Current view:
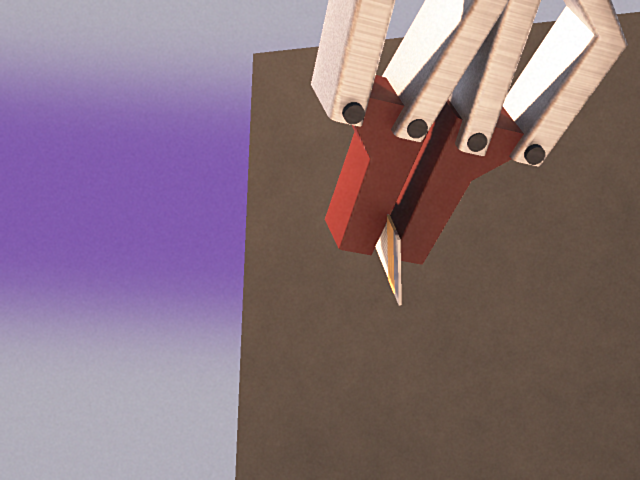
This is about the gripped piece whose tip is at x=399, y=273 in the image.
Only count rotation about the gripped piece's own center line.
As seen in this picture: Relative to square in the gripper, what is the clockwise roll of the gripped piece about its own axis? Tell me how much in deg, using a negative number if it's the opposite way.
-24
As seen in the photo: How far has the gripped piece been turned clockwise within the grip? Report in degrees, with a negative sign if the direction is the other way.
-24
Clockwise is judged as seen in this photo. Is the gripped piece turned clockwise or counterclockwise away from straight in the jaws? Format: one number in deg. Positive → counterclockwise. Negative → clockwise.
24
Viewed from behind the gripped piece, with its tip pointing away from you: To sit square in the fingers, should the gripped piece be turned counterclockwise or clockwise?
counterclockwise
